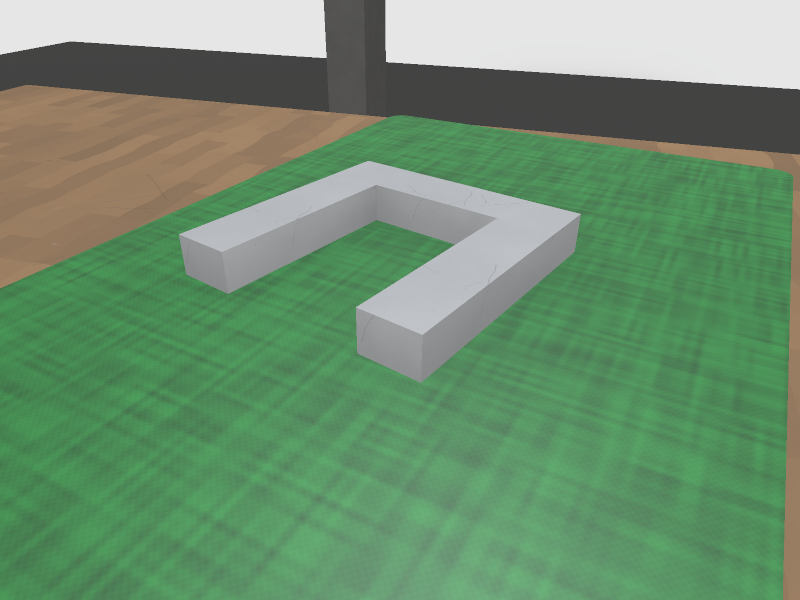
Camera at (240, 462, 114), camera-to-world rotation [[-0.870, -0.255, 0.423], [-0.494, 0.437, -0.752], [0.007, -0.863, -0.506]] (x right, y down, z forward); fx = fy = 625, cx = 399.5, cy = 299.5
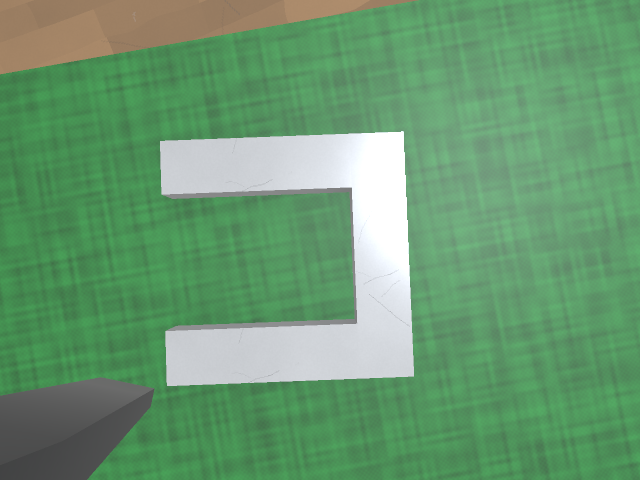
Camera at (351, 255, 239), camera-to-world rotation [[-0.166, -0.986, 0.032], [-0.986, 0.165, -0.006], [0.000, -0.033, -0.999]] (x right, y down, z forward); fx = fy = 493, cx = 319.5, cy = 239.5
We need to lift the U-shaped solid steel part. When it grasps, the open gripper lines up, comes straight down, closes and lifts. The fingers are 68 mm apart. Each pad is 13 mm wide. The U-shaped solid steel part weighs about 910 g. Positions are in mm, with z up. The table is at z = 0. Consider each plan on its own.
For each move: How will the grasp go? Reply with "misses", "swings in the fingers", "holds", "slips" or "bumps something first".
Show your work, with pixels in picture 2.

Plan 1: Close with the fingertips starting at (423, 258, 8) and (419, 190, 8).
Open fingertips: (288, 107) and (431, 92)
Their height above the table: 8 mm
Way in: clear.
Between the pads: nothing. They close 9 mm to the side of it.
Answer: misses

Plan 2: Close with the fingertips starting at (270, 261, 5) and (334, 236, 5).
Open fingertips: (337, 428) and (366, 285)
Their height above the table: 5 mm
Way in: a finger hits the U-shaped solid steel part at (357, 285).
Answer: bumps something first
